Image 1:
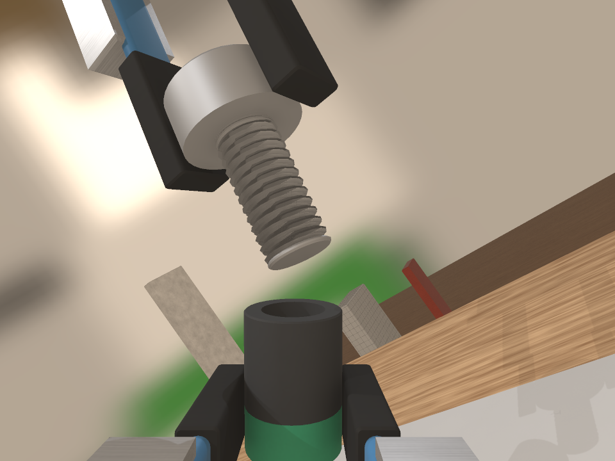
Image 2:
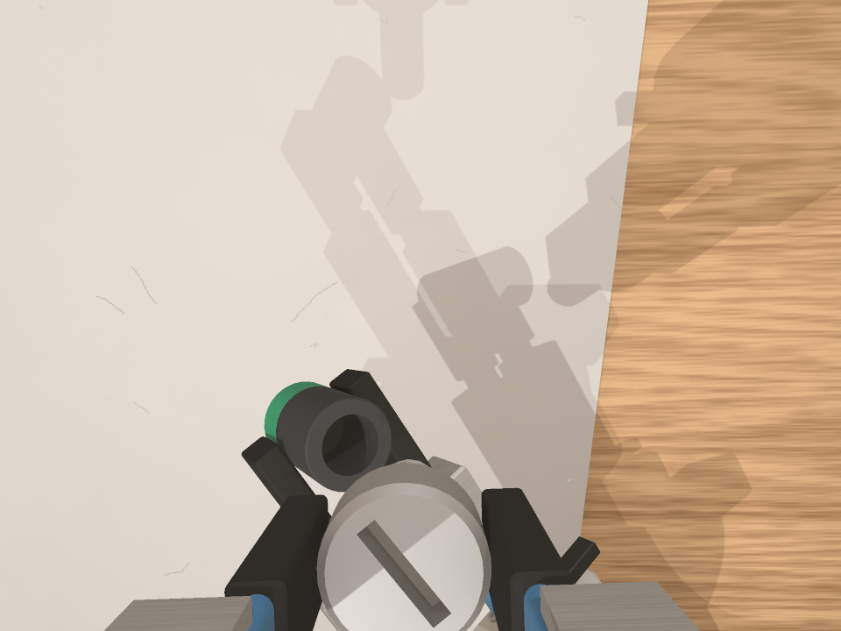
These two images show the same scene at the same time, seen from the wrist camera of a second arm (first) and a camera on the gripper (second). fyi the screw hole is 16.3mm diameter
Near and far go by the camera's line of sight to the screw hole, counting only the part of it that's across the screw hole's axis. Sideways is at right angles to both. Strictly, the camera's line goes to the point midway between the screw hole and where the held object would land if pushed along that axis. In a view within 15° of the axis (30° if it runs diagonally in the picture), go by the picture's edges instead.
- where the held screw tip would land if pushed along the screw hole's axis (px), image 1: (301, 322)
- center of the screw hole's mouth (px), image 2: (350, 445)
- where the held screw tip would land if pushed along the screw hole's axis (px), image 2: (380, 474)

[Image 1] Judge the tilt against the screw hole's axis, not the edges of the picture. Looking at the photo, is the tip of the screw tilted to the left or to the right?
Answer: To the right.

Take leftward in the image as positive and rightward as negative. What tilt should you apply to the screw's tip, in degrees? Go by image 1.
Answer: 24°
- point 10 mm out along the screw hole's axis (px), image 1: (293, 269)
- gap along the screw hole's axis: 15.1 mm
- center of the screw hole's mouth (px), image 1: (293, 308)
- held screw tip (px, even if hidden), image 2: (408, 490)

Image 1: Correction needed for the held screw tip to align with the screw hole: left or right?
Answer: left

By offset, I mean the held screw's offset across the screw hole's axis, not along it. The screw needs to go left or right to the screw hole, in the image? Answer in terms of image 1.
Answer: Left

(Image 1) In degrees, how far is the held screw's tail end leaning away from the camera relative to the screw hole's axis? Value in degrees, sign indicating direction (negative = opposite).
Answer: 20

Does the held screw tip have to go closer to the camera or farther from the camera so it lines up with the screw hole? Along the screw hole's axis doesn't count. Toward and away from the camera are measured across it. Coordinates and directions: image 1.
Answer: farther
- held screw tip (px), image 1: (300, 255)
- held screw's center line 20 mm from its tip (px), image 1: (265, 179)
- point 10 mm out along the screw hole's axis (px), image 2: (367, 453)
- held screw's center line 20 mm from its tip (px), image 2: (406, 517)
